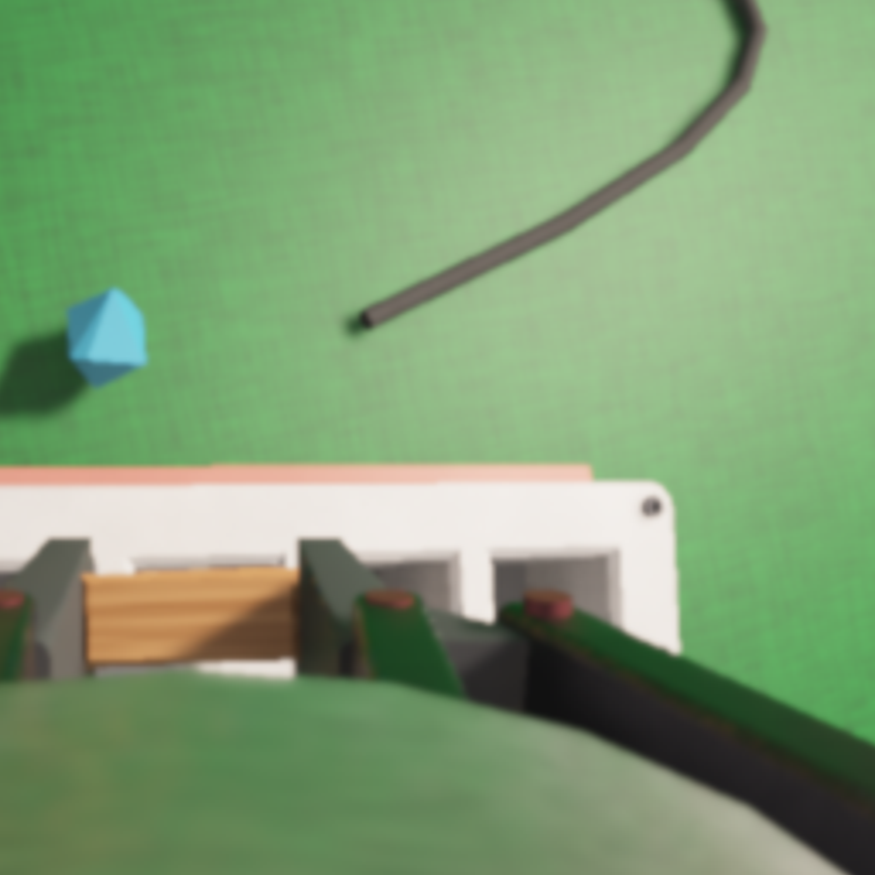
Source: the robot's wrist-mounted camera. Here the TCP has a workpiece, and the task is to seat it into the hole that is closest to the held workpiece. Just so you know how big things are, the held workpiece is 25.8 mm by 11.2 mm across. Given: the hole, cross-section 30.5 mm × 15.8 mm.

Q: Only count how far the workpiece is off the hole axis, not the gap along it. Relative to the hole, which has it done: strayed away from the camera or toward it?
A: toward
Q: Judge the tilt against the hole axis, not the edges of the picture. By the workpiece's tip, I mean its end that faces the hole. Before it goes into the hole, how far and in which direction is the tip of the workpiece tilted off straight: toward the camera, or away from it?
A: 19° away from the camera
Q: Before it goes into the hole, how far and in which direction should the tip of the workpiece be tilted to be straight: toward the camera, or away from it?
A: 19° toward the camera
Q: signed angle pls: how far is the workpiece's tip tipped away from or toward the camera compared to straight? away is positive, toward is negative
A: +19°
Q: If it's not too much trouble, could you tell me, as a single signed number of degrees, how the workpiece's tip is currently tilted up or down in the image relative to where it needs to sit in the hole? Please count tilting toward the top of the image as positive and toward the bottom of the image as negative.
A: +2°
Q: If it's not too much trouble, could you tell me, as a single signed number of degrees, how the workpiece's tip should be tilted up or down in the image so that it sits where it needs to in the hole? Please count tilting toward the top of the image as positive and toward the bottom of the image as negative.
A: -2°
